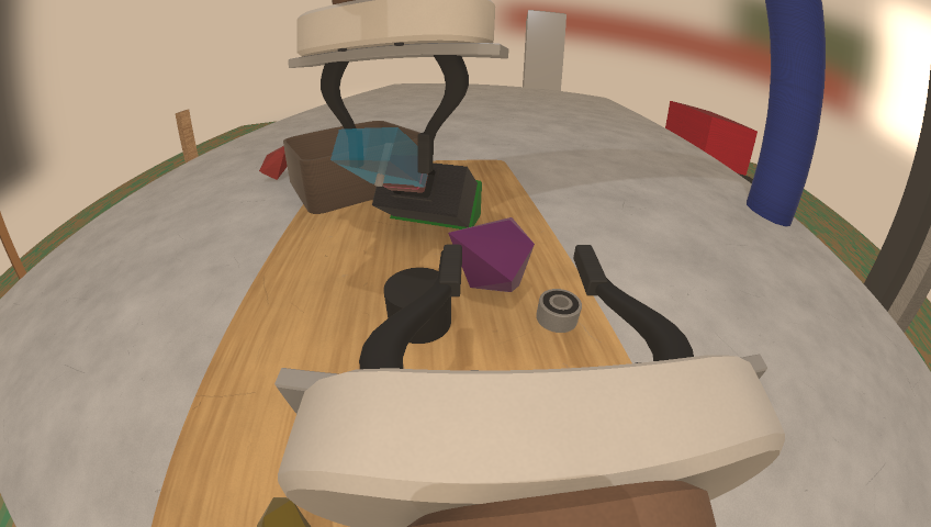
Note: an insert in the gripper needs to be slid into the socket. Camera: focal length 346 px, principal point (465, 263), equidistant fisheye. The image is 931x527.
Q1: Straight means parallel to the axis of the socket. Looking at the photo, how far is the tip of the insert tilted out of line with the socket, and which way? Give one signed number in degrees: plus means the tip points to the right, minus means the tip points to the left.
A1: 4°
